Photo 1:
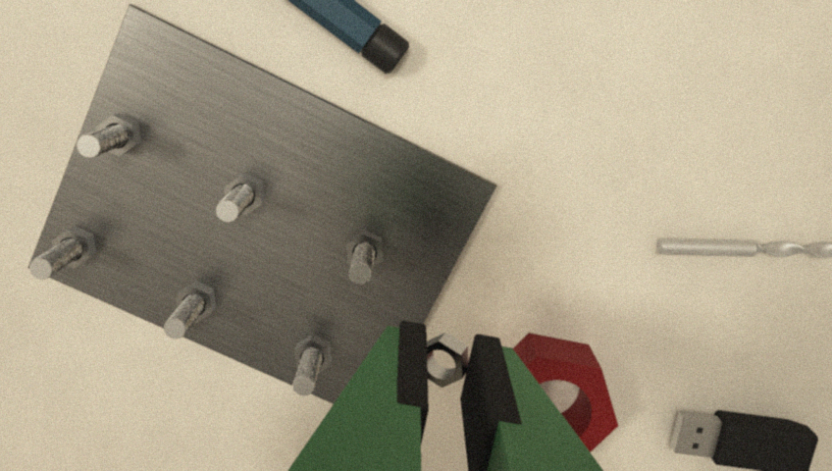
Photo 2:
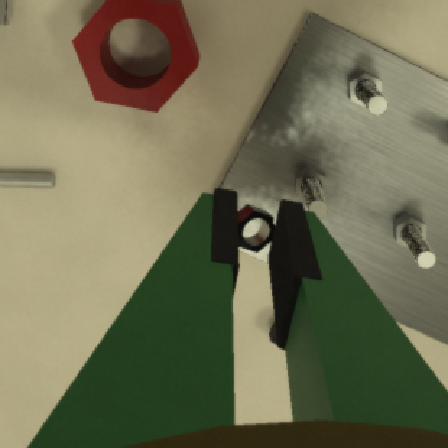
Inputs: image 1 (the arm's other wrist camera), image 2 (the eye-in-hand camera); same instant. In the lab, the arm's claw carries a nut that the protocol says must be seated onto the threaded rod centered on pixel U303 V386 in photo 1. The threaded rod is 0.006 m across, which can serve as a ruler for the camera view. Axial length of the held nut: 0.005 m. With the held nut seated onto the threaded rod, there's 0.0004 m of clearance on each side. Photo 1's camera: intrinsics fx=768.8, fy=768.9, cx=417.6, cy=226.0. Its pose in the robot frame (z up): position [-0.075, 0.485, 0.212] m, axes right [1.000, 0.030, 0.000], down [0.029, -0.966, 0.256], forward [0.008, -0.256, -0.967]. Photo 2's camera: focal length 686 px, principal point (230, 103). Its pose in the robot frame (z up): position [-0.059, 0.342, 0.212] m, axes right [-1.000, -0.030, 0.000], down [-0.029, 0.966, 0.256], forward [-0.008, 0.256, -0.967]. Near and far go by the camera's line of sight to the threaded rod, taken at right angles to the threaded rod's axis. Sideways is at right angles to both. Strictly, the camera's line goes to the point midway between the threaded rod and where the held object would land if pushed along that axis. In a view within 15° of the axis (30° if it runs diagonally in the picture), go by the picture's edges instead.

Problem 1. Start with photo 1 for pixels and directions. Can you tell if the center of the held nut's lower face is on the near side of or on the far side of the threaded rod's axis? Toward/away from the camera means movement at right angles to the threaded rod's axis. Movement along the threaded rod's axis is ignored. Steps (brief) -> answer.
Photo 1: leading end at (447, 354), threaded rod at (303, 386)
Photo 2: leading end at (248, 224), threaded rod at (377, 105)
Let g be the gap along the axis, d the offset away from photo 1's camera, and s the offset to the right in photo 1
s ≈ 33.4 mm
In photo 1 it looks -15.3 mm out along the axis: 0.47 g + 0.87 d - 0.15 s = -15.3
In photo 2 it looks 3.8 mm out along the axis: 0.33 g - 0.63 d - 0.7 s = 3.8
Solving: g = 29.4 mm, d = -27.7 mm
Answer: near side
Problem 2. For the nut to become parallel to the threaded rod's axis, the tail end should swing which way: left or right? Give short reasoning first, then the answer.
Leading end at (447, 354)
10 mm back along its center line: (432, 375)
If it were straight, that would be at (449, 374)
The difference has a component of 16.3 px left
At about 4.78 px/mm, that's 16.3 / 4.78 = 3.4 mm
Its tail end leans asin(3.4 / 10) = 20° that way, so its leading end points right
Answer: right
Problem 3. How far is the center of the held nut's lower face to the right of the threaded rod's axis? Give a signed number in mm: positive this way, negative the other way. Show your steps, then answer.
Leading end at (447, 354), threaded rod at (303, 386)
Gap along the axis ≈ 29.7 mm
Pushed straight on, it lands at (443, 306)
Its miss has a component of 127.7 px right
Scale that way ≈ 3.82 px/mm
Offset = 127.7 / 3.82 = 33.4 mm
Answer: 33.4
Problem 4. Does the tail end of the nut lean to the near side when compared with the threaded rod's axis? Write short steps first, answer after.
Leading end at (447, 354)
10 mm back along its center line: (432, 375)
If it were straight, that would be at (449, 374)
The difference has a component of 4.1 px to the far side
At about 4.41 px/mm, that's 4.1 / 4.41 = 0.9 mm
Its tail end leans asin(0.9 / 10) = 5° that way, so its leading end points to the near side
Answer: no
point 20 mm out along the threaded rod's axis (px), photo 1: (291, 424)
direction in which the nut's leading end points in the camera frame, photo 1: [0.35, -0.28, 0.89]
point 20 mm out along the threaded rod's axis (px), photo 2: (394, 125)
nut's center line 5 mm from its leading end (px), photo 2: (256, 231)
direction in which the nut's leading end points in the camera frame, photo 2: [-0.35, -0.20, 0.91]
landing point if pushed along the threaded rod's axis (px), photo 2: (245, 180)
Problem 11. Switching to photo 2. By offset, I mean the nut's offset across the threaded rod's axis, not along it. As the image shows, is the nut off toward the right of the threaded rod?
No
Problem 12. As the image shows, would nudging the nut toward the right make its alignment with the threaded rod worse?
No
